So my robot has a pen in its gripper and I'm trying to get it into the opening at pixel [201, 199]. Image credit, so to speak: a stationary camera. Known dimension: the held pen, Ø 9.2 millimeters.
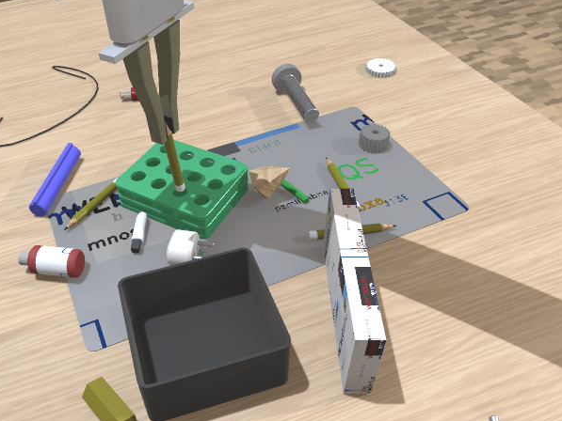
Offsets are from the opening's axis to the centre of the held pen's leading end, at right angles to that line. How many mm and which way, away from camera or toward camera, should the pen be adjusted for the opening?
5.4 mm toward the camera.
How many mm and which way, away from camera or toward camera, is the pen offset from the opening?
5.4 mm away from the camera.
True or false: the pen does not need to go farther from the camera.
True
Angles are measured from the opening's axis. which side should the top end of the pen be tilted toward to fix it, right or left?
right
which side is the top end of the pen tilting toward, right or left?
left
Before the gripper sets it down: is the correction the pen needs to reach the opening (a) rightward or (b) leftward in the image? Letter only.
a
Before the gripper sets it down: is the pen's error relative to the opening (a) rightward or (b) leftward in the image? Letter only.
b
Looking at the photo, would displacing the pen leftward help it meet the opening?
No
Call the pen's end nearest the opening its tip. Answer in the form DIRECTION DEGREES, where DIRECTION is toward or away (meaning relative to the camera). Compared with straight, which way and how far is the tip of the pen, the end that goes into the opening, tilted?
away 4
